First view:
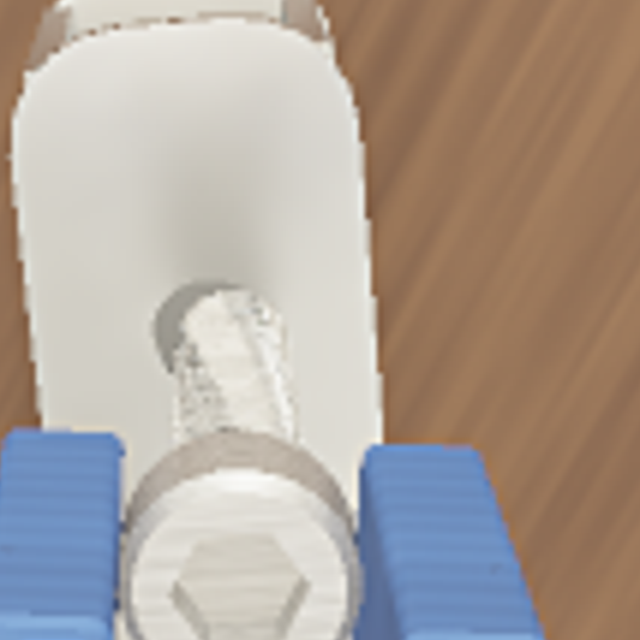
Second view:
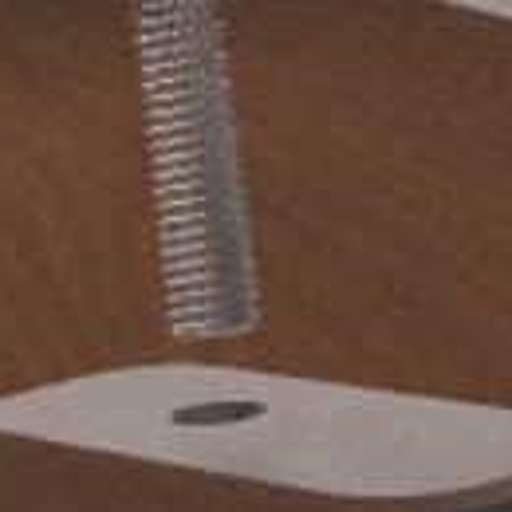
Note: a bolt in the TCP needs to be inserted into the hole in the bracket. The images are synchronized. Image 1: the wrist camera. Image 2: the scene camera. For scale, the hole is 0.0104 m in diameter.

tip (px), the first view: (233, 344)
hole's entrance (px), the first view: (209, 334)
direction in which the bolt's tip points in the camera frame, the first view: [0.03, -0.20, 0.98]
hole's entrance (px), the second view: (217, 413)
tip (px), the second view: (217, 330)
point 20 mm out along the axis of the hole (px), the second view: (201, 220)
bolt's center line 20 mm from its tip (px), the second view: (193, 140)
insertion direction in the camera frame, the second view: [0.09, 1.00, -0.04]
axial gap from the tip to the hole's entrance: 8 mm
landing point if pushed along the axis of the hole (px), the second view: (223, 406)
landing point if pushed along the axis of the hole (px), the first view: (231, 315)

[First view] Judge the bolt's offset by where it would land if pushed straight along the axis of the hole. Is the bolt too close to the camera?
Yes.

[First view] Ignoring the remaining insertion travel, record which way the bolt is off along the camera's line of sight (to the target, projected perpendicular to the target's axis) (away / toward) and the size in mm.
Toward, 2 mm

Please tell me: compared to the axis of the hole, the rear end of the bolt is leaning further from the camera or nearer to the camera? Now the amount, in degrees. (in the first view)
nearer, 3°

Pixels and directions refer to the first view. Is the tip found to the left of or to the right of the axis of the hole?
right
